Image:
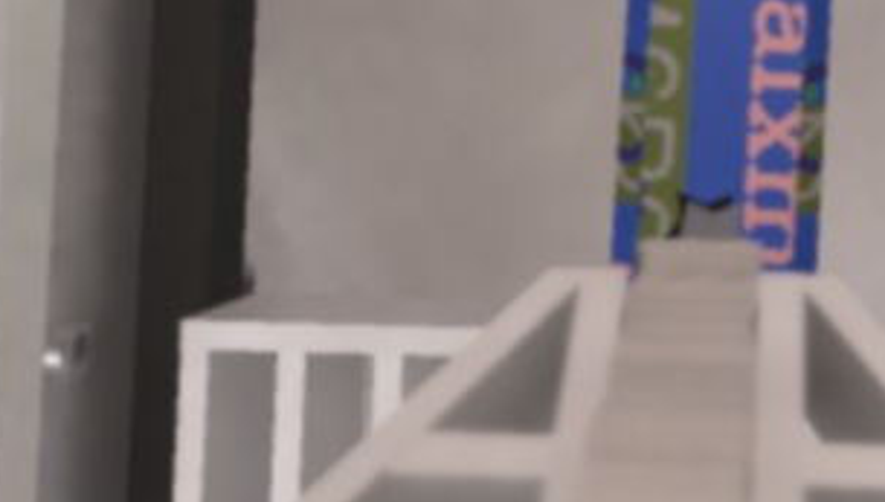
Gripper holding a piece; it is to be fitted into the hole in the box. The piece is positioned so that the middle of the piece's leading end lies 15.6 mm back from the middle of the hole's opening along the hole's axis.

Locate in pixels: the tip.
(714, 231)

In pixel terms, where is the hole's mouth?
(703, 230)

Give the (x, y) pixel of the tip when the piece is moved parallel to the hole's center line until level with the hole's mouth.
(718, 208)

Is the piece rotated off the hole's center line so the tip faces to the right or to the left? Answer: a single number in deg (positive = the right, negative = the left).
1.3

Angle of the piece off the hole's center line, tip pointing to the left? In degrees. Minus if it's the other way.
-1.3

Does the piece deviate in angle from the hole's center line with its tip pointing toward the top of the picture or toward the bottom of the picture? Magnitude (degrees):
10.3° up

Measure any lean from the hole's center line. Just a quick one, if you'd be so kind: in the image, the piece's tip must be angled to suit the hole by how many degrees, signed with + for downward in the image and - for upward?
+10.3°

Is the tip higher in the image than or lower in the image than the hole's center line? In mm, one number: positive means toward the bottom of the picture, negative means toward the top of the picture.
-1.6

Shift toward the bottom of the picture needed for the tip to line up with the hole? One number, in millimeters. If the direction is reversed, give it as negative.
1.6
